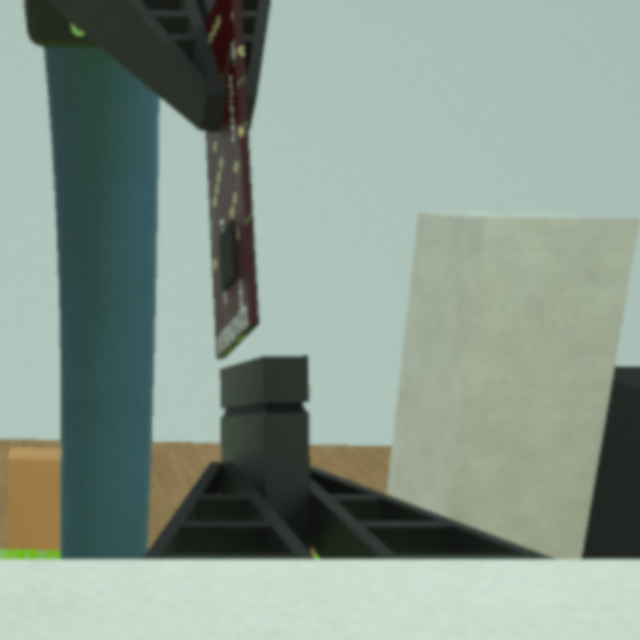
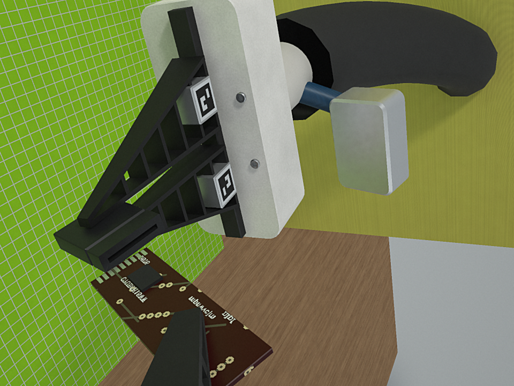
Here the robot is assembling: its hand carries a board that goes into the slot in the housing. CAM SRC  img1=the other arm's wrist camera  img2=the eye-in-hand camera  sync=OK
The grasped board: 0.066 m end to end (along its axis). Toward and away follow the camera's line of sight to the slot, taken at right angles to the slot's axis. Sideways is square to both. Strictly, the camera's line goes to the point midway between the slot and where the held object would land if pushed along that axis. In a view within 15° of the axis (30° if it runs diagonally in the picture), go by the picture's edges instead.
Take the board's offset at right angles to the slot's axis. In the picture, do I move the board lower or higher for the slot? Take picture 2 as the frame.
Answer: Move it higher in the picture.
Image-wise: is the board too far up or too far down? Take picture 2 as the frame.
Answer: Too far down
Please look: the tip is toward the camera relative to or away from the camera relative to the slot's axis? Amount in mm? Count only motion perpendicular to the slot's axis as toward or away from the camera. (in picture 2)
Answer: Toward, 4.1 mm
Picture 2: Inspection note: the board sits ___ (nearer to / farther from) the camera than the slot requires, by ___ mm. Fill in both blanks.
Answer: Nearer to, 4.1 mm
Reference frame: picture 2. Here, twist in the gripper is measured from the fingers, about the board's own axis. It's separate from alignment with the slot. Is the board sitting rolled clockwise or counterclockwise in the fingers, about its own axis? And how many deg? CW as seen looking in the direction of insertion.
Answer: Counterclockwise, 2°
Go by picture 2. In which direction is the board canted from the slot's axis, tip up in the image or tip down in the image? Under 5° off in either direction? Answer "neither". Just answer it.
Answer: Up
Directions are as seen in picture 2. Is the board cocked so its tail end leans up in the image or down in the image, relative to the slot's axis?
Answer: Down
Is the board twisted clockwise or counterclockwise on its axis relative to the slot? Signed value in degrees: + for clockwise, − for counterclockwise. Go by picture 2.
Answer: -1
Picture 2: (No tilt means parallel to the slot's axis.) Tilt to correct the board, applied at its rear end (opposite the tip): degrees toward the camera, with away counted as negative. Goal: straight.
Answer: -7°
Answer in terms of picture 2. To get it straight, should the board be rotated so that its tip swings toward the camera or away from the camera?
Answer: Toward the camera
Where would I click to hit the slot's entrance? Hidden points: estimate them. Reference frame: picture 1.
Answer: (260, 362)
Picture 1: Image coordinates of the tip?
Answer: (236, 343)
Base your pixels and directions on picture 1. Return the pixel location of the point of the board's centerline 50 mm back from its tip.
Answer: (222, 79)
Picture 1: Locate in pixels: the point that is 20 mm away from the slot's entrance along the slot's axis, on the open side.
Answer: (259, 240)
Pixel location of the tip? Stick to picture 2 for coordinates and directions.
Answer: (119, 265)
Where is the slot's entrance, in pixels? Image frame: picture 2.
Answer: (133, 242)
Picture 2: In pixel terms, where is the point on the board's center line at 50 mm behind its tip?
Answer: (201, 343)
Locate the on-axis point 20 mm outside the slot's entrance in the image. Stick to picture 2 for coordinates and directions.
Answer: (171, 259)
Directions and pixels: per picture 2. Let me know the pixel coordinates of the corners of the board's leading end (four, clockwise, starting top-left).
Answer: (89, 281), (146, 246), (147, 250), (92, 285)
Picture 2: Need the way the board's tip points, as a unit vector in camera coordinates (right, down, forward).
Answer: [-0.60, -0.28, 0.75]
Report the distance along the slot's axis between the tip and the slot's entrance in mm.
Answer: 4.1 mm
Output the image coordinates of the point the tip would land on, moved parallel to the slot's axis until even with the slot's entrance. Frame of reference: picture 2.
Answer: (112, 262)
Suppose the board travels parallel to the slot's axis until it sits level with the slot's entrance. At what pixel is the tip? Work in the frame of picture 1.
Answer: (236, 367)
